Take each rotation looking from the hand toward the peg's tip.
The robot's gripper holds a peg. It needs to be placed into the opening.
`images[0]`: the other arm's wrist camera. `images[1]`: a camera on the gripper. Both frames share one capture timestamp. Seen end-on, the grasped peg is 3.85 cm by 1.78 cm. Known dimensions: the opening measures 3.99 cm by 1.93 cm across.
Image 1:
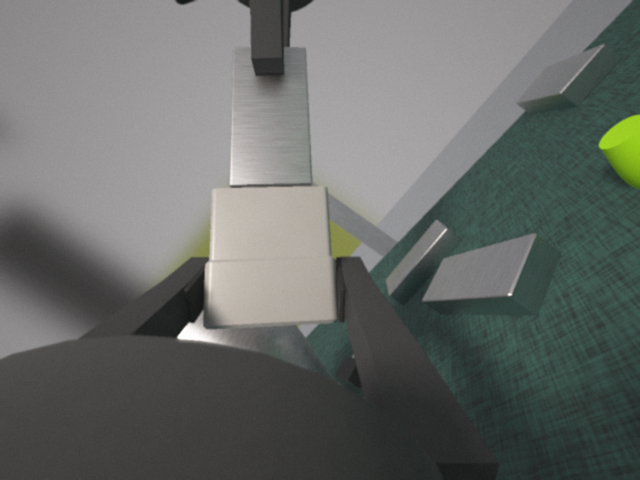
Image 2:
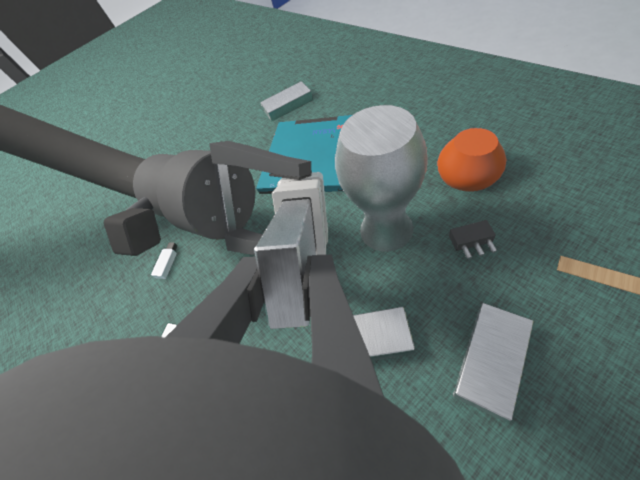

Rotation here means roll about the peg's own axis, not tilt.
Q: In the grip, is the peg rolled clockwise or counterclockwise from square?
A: counterclockwise
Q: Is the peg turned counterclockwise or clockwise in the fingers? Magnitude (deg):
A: 3° counterclockwise
